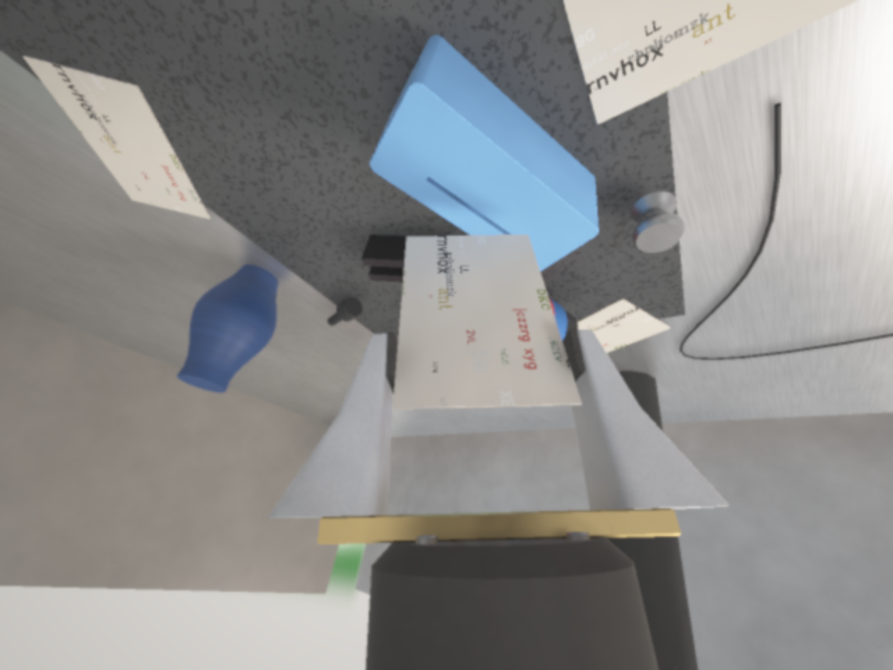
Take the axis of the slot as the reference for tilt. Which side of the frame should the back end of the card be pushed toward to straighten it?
Left
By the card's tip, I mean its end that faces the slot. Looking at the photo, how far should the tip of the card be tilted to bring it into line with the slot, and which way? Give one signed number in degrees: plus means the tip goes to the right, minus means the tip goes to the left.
10°
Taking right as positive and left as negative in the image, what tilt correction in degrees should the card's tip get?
10°
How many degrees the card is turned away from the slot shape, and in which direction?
35° counterclockwise
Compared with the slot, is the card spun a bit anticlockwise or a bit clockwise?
anticlockwise
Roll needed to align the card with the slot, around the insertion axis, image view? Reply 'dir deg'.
cw 35
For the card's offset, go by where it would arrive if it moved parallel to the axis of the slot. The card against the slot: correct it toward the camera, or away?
toward the camera
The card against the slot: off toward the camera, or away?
away
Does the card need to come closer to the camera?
Yes.
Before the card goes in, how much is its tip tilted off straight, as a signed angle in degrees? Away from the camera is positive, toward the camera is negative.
+12°
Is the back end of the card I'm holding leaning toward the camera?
Yes.
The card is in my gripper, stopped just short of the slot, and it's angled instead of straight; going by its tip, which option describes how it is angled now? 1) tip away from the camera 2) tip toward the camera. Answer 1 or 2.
1
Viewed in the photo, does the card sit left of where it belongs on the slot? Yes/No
Yes
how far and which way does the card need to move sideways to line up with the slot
2.7 mm right
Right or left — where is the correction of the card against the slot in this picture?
Right
